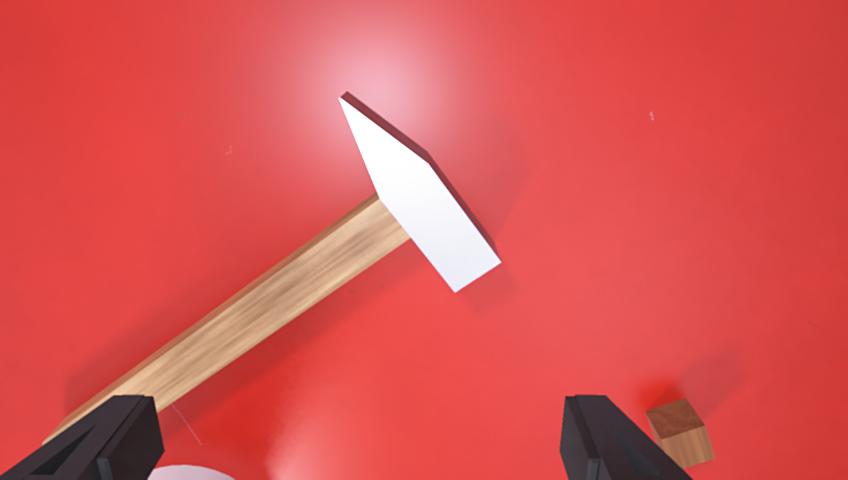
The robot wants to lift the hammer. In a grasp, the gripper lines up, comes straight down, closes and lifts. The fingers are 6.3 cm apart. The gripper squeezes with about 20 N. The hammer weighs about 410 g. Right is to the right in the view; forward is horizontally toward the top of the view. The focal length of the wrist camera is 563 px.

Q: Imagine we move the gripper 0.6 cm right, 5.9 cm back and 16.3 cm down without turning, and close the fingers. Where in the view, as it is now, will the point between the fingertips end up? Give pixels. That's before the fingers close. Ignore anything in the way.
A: (416, 296)

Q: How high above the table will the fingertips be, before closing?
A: 1.5 cm

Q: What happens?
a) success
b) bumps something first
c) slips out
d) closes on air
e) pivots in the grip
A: b

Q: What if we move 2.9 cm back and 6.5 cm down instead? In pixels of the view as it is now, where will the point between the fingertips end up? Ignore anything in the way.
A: (389, 355)

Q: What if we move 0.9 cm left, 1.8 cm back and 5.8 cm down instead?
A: (353, 332)
